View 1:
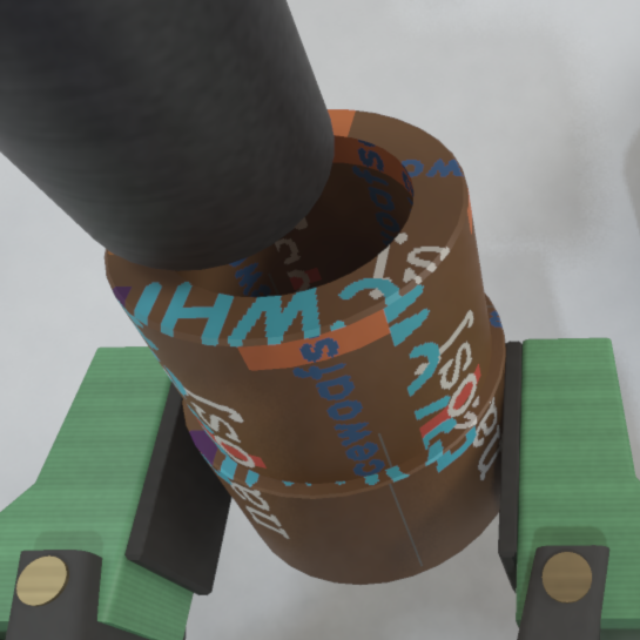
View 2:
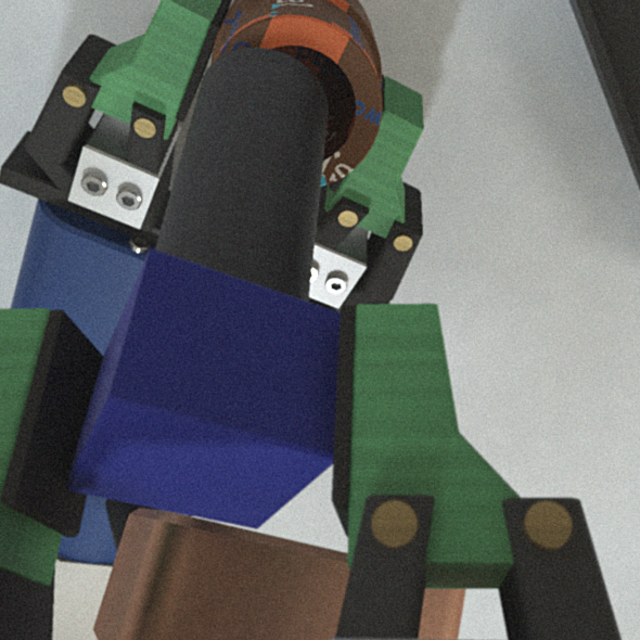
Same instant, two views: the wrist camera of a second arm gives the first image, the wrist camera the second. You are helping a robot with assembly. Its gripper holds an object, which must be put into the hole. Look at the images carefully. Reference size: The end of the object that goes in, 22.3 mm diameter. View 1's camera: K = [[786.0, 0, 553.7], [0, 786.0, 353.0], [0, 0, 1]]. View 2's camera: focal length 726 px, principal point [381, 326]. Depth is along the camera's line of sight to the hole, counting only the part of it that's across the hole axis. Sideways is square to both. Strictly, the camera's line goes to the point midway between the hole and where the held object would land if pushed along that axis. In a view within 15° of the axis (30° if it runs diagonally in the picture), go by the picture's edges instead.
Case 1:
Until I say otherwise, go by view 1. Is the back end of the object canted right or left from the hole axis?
left

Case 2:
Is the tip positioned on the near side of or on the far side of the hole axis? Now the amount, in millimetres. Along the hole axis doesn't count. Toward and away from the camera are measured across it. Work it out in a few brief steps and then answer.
View 1: tip at [201, 152], hole at [289, 207]
View 2: tip at [264, 104], hole at [295, 108]
Let g be the gap along the axis, d the offset away from view 1's camera, and s the offset to the right in view 1
s ≈ -5.0 mm
In view 1 it looks 6.4 mm out along the axis: 0.81 g + 0.59 d + 0.02 s = 6.4
In view 2 it looks -0.1 mm out along the axis: 0.31 g - 0.94 d - 0.12 s = -0.1
Solving: g = 6.0 mm, d = 2.7 mm
Answer: 2.7 mm to the far side

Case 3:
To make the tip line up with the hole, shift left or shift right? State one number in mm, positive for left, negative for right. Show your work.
Tip at [201, 152], hole at [289, 207]
Gap along the axis ≈ 6.1 mm
Pushed straight in, it lands at [227, 208]
Its miss has a component of 57.9 px left
Scale that way ≈ 11.5 px/mm
Offset = 57.9 / 11.5 = 5.0 mm
Answer: -5.0

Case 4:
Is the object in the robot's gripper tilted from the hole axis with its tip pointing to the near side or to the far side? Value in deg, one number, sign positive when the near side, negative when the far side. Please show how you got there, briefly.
If it were straight, the object would be seen about 59° from end-on
It's seen about 40° from end-on
Its back end leans 59 - 40 = 19° to the near side, so its tip points to the far side
Answer: -19
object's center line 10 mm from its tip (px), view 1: [148, 71]
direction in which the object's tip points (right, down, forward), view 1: [-0.03, 0.35, 0.94]
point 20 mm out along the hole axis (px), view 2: [292, 148]
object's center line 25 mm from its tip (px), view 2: [245, 206]
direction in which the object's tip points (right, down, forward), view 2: [0.02, -0.81, 0.59]
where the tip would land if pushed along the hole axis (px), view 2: [266, 94]
